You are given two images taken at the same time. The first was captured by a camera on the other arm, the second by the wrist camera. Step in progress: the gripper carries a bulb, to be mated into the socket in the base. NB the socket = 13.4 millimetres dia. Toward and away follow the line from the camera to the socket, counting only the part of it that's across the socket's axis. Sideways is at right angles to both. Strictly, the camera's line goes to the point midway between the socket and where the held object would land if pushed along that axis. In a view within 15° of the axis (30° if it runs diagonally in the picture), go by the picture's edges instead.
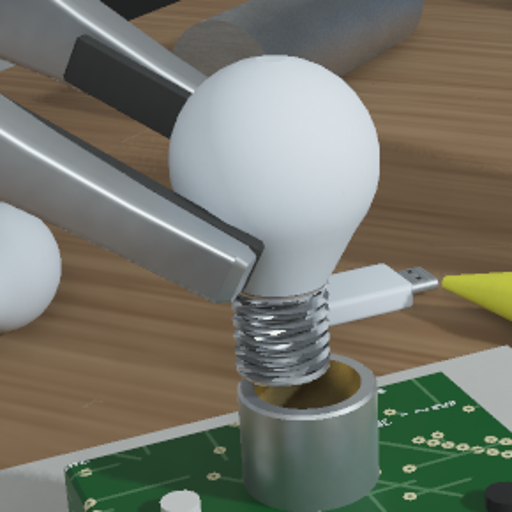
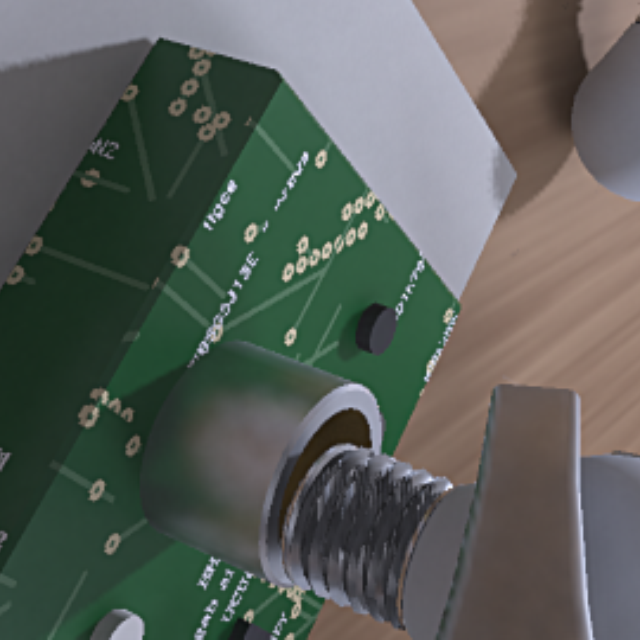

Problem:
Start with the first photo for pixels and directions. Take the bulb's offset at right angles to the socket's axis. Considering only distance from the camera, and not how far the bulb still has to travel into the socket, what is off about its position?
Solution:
It is too far from the camera
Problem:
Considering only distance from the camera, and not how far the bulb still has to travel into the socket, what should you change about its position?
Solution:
Move it closer to the camera
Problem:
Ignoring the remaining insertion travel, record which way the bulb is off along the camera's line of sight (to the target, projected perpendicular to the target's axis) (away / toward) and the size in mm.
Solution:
Away, 1 mm
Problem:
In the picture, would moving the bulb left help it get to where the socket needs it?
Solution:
No
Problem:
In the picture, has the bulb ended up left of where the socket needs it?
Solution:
Yes
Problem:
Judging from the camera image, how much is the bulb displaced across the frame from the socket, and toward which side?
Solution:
3 mm toward the left
